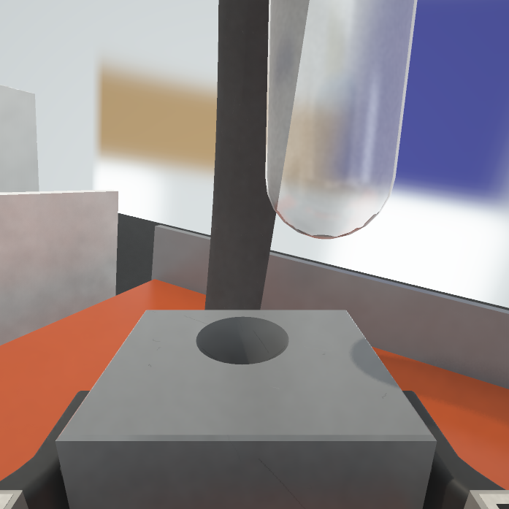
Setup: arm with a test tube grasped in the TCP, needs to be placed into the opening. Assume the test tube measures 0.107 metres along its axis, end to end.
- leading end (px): (323, 236)
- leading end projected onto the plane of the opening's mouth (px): (313, 370)
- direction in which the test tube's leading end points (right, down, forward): [-0.01, 0.96, 0.26]
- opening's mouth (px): (242, 337)
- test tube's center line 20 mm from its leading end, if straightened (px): (331, 116)
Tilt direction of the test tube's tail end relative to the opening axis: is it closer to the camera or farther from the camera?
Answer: farther
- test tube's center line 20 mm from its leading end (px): (331, 116)
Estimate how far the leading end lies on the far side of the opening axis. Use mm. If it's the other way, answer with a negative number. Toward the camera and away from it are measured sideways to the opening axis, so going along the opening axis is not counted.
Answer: -11.8
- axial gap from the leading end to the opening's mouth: 28.0 mm
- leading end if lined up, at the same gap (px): (242, 224)
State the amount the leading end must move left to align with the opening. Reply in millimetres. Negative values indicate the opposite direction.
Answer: +16.1
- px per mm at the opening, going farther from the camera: 2.1
